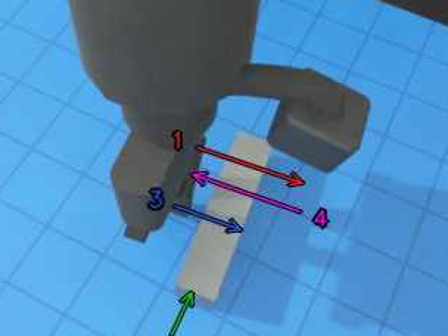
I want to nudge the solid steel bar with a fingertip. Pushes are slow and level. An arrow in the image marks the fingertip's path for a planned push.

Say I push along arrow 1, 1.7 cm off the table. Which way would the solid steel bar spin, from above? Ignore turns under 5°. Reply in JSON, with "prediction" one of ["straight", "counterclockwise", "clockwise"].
{"prediction": "clockwise"}

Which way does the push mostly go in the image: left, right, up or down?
right

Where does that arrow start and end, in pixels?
From (197, 147) to (302, 183)
